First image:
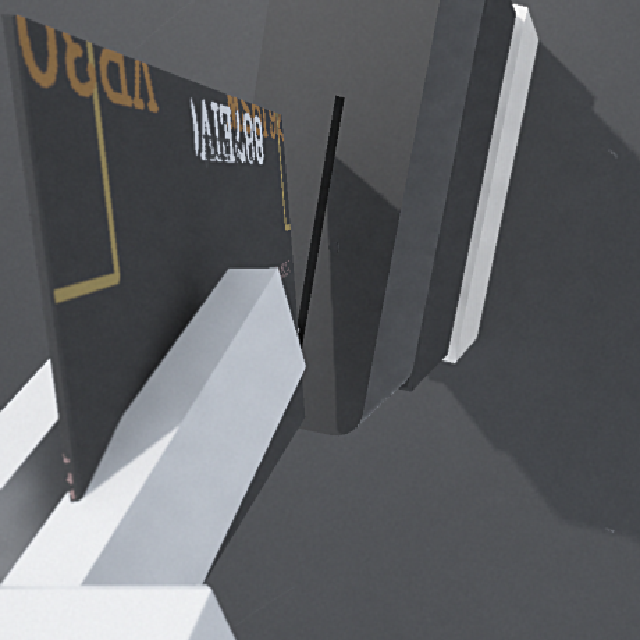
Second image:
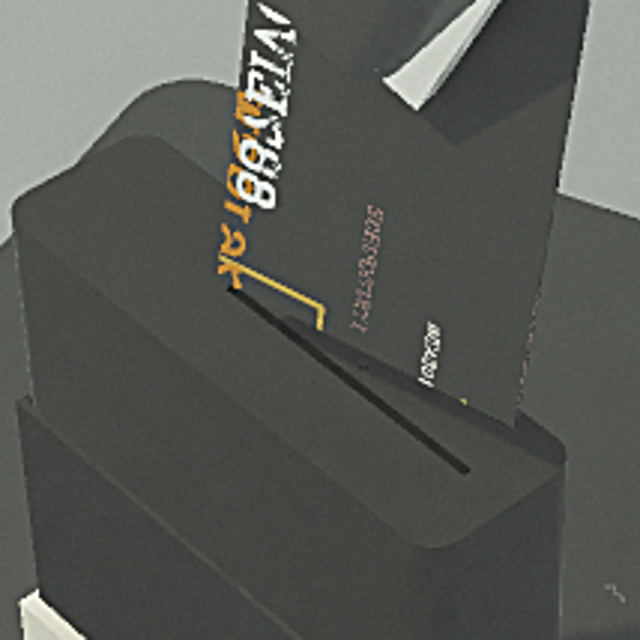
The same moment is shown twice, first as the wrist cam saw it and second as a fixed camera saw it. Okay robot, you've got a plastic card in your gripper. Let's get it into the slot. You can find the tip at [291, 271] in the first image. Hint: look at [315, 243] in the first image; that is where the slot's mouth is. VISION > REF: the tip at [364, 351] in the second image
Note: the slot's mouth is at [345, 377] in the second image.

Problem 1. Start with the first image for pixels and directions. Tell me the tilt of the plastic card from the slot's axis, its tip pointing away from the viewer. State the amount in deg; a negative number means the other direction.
10
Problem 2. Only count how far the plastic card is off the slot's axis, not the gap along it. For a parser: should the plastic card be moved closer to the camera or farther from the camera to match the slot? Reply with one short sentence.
It should be moved closer to the camera.
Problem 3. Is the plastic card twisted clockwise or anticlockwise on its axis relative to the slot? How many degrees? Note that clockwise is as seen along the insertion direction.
13° anticlockwise
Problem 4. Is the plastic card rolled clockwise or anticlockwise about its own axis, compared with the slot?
Anticlockwise
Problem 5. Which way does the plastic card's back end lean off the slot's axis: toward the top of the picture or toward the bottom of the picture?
Down
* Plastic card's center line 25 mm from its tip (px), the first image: [258, 290]
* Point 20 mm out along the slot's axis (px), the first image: [272, 249]
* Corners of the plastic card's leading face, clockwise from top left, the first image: [277, 123], [282, 123], [304, 409], [299, 410]
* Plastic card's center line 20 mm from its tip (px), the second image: [379, 242]
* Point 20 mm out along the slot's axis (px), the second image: [342, 280]
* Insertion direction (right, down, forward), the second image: [-0.05, 0.76, 0.65]
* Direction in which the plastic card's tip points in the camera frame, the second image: [-0.16, 0.83, 0.53]
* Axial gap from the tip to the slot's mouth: 9 mm
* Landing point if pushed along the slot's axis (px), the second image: [365, 394]
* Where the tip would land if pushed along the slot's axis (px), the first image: [309, 267]
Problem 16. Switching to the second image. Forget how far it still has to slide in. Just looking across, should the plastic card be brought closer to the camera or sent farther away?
farther away
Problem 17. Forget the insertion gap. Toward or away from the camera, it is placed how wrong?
Too much toward the camera
